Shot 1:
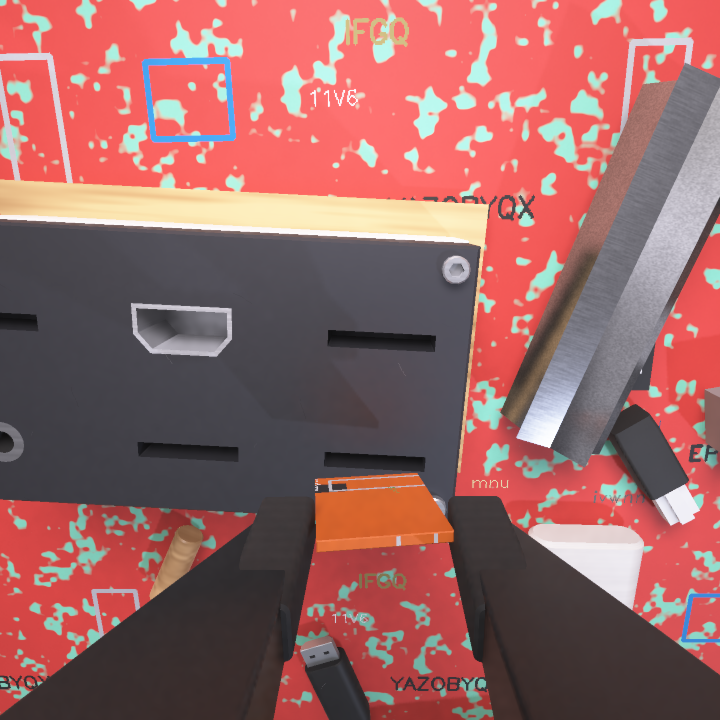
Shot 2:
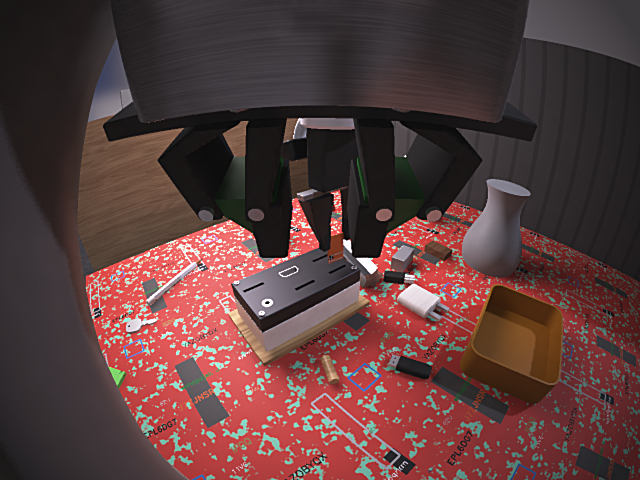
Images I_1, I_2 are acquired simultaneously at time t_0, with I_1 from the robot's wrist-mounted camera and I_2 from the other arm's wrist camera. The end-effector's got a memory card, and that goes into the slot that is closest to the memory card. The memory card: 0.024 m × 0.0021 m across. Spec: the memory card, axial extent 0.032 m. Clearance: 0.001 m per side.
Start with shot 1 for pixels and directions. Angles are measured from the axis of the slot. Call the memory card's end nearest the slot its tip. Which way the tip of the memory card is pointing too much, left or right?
It points too much to the left.
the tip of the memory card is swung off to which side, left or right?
left
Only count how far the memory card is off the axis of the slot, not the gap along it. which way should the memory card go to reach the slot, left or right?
right
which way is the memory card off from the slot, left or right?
left
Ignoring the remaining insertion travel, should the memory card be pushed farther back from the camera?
Yes.
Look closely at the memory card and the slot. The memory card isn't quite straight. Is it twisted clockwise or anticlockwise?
anticlockwise
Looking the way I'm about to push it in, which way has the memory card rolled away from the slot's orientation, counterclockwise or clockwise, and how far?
Counterclockwise, 4°.
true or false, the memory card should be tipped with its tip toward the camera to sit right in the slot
true
